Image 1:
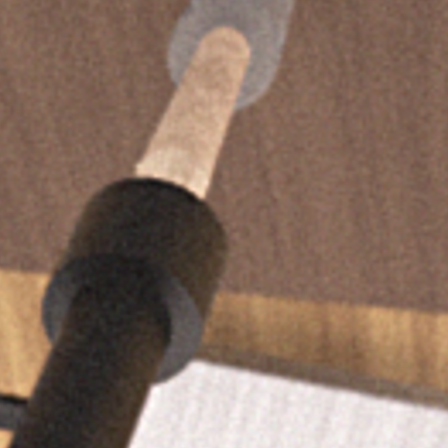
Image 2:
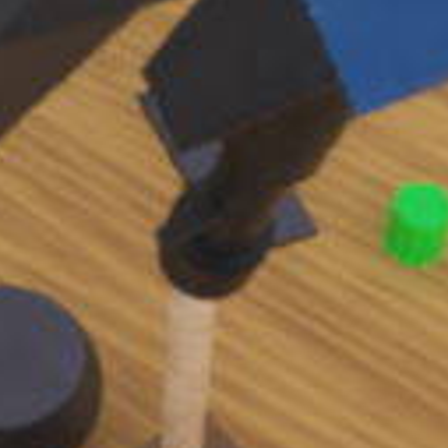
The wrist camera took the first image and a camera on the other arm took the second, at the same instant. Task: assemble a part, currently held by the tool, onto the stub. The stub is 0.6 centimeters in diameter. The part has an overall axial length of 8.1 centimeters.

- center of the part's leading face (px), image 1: (151, 245)
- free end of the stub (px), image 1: (167, 190)
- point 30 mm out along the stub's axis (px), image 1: (120, 305)
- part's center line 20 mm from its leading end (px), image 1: (82, 414)
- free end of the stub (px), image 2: (194, 290)
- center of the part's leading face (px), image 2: (206, 253)
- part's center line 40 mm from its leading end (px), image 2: (287, 112)
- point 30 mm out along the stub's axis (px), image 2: (206, 125)
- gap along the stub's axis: 9.6 mm
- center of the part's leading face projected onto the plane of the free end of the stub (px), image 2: (202, 300)
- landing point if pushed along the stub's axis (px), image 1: (164, 213)
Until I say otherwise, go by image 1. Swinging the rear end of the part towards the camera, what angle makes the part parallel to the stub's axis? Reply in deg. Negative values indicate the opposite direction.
20.9
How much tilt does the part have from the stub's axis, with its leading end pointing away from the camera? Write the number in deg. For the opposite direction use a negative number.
-20.9
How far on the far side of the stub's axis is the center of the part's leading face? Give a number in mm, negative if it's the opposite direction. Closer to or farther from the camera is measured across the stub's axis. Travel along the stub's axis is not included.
1.8
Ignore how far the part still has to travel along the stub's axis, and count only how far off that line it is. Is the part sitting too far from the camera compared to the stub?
Yes
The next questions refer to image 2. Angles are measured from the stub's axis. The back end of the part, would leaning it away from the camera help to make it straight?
Yes
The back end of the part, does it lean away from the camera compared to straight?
No
